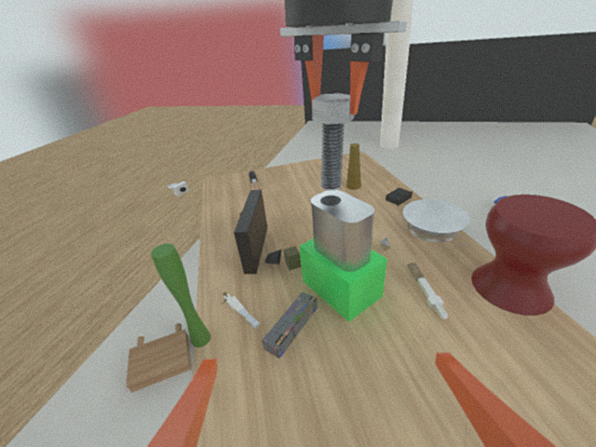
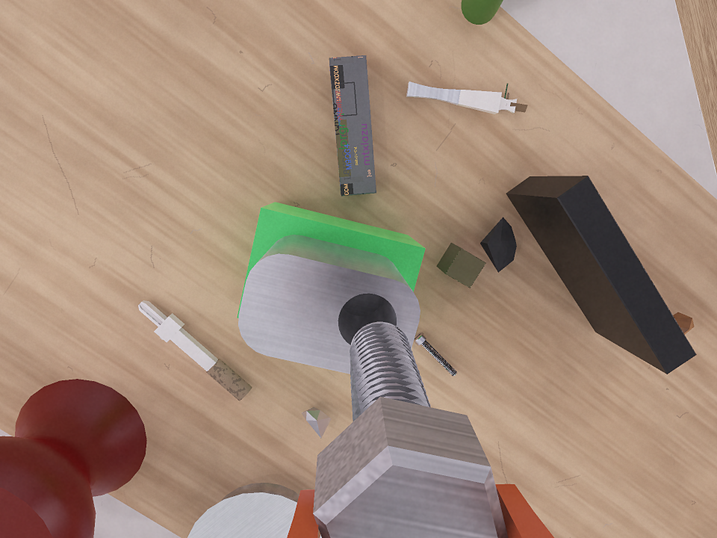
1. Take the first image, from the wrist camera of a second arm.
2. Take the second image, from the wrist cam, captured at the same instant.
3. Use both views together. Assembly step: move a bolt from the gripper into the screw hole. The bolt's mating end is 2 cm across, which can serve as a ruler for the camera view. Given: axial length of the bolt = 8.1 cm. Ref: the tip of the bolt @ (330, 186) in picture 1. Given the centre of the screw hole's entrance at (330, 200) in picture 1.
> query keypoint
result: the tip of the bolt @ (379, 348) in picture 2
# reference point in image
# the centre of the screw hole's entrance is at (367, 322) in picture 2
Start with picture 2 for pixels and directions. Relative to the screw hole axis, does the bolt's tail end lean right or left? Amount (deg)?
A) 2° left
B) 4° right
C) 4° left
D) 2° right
A

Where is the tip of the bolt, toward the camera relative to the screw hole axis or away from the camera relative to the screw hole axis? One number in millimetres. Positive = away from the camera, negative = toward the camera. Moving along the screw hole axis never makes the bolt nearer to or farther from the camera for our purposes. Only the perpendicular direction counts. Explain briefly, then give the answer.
Picture 2: tip at (379, 348), screw hole at (367, 322)
Picture 1: tip at (330, 186), screw hole at (330, 200)
Let g be the gap along the axis, d the offset away from picture 2's camera, and s the offset to the right in picture 2
s ≈ 1.7 mm
In picture 2 it looks 9.3 mm out along the axis: 0.29 g + 0.96 d - 0.02 s = 9.3
In picture 1 it looks 13.2 mm out along the axis: 0.86 g + 0.47 d + 0.17 s = 13.2
Solving: g = 11.6 mm, d = 6.2 mm
Answer: 6.2

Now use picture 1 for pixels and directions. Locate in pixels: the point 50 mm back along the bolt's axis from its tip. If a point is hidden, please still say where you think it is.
(332, 134)

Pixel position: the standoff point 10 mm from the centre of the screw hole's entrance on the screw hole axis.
(330, 191)

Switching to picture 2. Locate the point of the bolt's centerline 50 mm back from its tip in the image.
(396, 436)

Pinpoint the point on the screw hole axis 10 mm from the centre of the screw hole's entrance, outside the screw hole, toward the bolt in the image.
(369, 330)

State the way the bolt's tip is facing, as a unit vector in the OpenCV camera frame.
[-0.04, -0.25, 0.97]

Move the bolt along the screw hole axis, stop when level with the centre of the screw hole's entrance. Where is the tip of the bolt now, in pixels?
(376, 337)

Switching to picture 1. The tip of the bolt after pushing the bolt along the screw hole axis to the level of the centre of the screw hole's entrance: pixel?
(331, 196)

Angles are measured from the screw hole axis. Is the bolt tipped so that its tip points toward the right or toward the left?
Its tip points toward the left.
